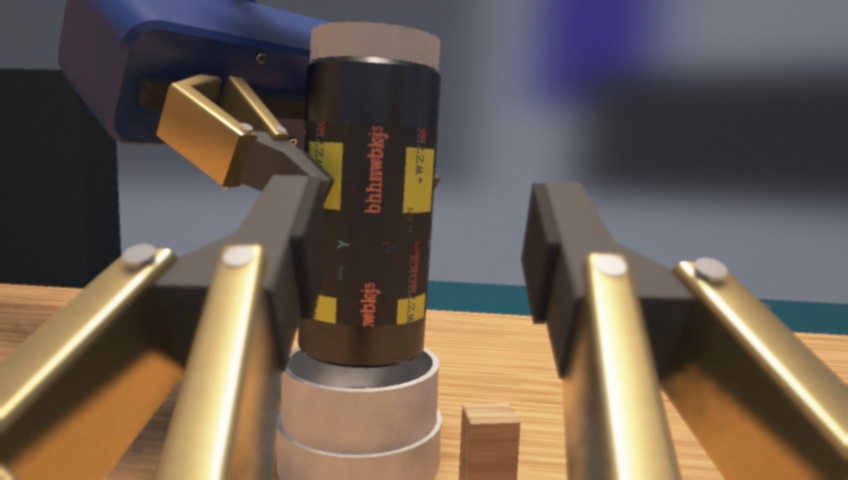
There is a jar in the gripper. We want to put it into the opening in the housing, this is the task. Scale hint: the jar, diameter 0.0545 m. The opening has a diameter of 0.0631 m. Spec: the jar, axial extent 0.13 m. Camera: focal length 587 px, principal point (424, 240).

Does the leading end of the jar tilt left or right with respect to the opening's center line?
left
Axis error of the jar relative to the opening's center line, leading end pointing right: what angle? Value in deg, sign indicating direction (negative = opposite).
-1.6
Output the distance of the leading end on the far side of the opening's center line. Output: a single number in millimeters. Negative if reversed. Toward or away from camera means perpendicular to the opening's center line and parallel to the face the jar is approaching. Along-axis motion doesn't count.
-1.7
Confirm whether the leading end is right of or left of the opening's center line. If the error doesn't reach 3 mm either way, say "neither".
neither
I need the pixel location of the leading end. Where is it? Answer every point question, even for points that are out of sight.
(361, 347)
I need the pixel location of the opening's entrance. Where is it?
(361, 360)
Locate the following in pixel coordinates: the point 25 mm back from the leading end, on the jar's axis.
(364, 291)
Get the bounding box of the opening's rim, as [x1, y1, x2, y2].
[287, 337, 433, 388]
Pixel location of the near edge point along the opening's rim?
(360, 388)
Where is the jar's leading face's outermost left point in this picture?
(302, 345)
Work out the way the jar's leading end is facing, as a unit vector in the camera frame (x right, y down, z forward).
[-0.06, 0.99, 0.14]
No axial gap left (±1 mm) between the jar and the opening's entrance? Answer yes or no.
no
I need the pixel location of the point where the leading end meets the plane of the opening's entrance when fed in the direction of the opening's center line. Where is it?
(361, 361)
